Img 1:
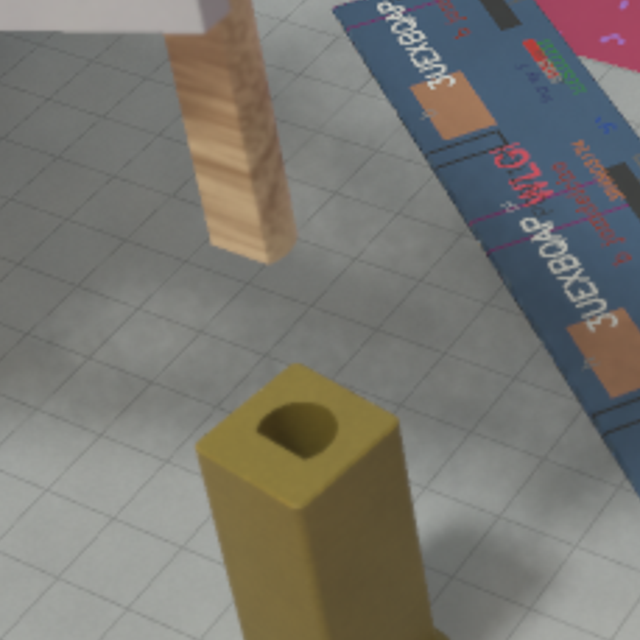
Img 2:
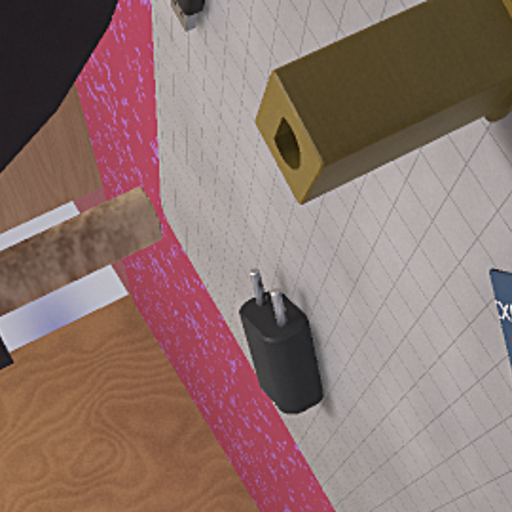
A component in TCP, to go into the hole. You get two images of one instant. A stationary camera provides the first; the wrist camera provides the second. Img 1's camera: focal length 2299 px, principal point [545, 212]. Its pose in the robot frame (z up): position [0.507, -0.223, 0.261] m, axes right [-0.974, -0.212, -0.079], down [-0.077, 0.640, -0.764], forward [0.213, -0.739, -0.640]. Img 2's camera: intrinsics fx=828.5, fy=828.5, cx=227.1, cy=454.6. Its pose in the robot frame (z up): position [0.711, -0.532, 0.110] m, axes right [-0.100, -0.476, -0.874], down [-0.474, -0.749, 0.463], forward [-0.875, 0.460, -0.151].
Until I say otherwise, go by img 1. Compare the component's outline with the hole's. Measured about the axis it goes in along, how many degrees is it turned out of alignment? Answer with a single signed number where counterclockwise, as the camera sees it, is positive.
+9 degrees
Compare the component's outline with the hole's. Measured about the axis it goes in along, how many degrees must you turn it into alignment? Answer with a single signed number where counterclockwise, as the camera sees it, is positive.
-9 degrees
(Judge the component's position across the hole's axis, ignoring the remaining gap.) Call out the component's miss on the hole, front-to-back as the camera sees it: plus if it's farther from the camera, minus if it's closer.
+3.2 mm
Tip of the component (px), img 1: [254, 241]
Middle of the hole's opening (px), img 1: [296, 431]
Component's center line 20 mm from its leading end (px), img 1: [227, 113]
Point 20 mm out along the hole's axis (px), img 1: [272, 319]
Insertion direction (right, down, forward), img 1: [0.08, 0.76, 0.64]
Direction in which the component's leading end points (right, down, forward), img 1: [0.08, 0.76, 0.64]
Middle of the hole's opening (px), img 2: [286, 142]
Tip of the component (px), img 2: [149, 211]
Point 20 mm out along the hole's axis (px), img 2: [193, 185]
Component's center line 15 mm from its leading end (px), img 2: [75, 246]
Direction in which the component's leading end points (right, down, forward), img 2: [0.87, -0.46, 0.15]
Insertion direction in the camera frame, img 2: [0.87, -0.46, 0.15]
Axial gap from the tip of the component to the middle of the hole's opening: 30.3 mm
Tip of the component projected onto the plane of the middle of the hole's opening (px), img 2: [293, 144]
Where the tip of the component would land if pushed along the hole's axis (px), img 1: [291, 415]
